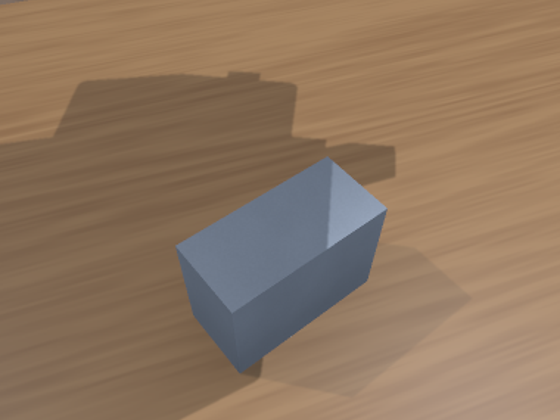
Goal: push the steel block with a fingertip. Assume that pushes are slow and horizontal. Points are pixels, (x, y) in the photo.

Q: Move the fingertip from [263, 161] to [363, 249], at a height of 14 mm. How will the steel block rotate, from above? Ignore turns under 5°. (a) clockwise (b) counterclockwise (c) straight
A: a
